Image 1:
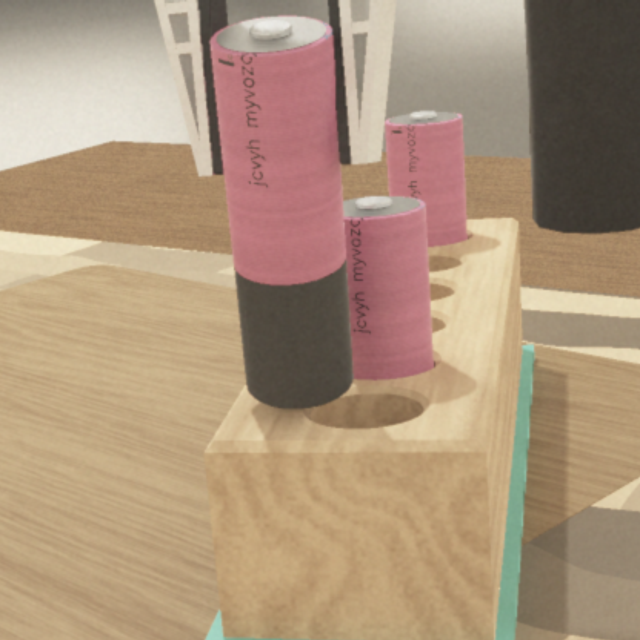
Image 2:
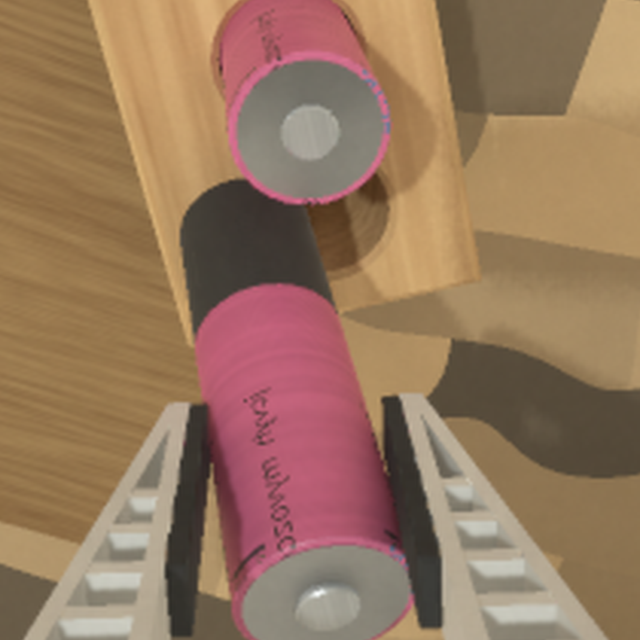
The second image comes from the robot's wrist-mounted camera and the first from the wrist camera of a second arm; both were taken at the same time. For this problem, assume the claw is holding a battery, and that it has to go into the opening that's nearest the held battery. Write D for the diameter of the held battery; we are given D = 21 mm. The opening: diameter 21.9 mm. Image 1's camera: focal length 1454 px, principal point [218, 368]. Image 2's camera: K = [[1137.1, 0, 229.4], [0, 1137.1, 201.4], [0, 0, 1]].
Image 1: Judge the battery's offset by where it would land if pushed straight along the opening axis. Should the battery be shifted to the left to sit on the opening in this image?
No

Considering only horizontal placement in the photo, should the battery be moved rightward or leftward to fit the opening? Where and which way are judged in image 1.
It should be moved rightward.

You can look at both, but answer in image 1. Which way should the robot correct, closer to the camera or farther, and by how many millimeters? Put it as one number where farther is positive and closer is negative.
-4.9 mm

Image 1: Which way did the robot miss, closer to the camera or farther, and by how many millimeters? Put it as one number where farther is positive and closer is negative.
+4.9 mm

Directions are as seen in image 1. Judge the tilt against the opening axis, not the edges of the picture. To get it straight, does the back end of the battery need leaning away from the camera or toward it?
Away from the camera
